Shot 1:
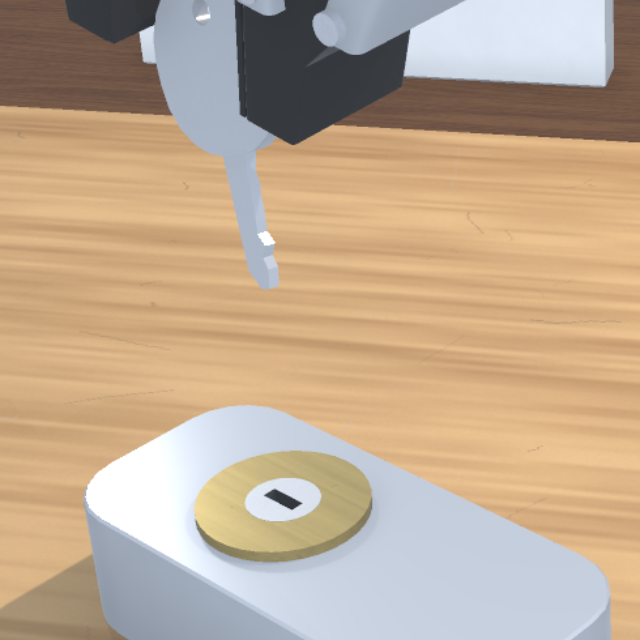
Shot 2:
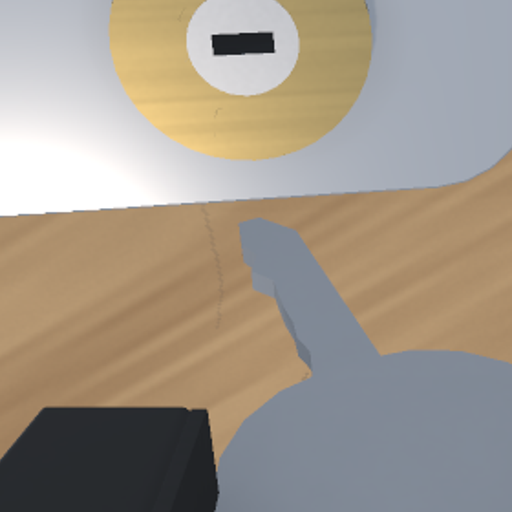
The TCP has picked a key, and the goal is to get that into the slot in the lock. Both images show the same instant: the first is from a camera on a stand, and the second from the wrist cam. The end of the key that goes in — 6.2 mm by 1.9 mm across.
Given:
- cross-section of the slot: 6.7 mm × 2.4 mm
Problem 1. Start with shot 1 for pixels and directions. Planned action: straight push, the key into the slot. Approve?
No. Swing the key's rear end 6° to the right and 19° nearer to the camera, pivoting on its tip. Shift the key 1.7 mm to the left and 1.7 mm nearer to the camera. Then push it straight in.
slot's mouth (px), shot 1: (283, 499)
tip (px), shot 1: (270, 287)
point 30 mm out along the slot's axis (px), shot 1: (264, 337)
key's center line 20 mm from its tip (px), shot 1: (241, 158)
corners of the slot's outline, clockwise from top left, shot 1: (263, 495), (274, 488), (303, 503), (291, 510)
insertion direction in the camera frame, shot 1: [0.03, 0.87, 0.50]
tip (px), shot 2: (250, 229)
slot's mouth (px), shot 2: (243, 43)
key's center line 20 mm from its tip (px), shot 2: (340, 373)
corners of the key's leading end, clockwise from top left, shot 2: (238, 222), (259, 217), (261, 235), (240, 240)
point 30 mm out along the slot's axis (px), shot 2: (244, 164)
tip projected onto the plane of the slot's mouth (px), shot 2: (247, 64)
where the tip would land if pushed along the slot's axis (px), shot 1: (293, 492)
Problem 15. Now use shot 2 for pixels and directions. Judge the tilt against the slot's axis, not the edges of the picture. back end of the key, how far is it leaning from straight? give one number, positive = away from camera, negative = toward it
+6°
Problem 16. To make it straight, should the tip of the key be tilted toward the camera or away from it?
The tip should be tilted 6° away from the camera.
